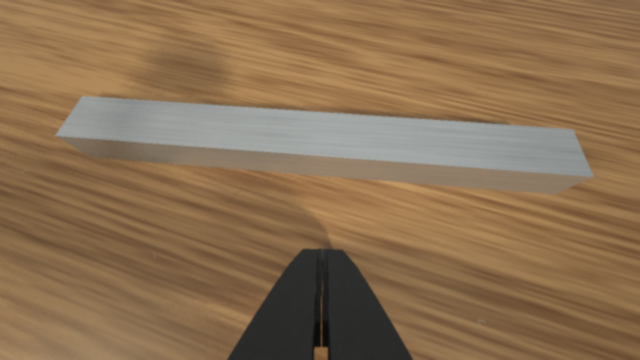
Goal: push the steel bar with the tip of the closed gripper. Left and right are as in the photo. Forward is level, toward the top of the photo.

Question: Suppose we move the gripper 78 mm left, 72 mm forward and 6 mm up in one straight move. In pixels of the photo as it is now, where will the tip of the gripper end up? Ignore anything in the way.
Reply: (184, 124)

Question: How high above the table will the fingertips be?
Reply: 11 mm

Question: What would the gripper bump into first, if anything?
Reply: The steel bar

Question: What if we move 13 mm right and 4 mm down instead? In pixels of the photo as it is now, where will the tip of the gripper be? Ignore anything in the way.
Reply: (349, 259)

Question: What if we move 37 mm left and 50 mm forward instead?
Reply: (253, 163)

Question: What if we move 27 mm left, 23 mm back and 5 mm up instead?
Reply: (254, 316)
